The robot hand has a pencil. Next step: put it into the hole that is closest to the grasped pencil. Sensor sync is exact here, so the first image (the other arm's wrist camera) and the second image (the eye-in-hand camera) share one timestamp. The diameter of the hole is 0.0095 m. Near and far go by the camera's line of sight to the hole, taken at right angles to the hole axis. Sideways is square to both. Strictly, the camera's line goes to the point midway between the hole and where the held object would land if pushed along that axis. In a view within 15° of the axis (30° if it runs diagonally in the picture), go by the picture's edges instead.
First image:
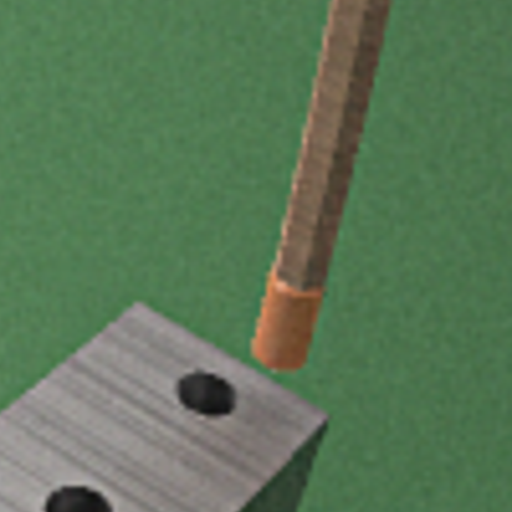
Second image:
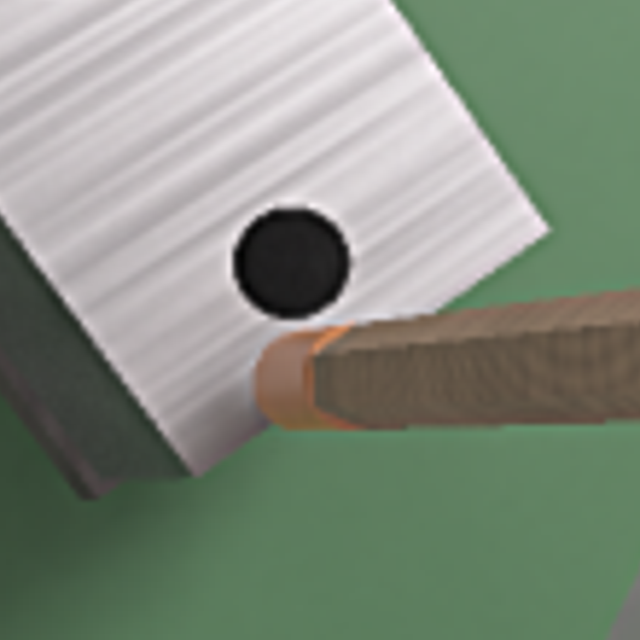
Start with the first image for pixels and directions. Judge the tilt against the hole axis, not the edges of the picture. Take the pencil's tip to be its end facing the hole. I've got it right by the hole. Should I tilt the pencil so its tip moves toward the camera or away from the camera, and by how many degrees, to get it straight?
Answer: Tip away from the camera, 4°
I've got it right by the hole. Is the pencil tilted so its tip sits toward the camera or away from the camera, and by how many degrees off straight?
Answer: Tip toward the camera, 4°
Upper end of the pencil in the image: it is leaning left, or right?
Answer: left
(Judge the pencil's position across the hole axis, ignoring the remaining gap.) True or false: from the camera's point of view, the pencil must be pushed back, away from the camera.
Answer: False
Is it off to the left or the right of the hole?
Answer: right
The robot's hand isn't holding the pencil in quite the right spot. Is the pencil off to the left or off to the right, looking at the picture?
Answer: It's off to the right.
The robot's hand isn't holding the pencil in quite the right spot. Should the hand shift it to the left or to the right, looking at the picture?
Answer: It should shift it to the left.
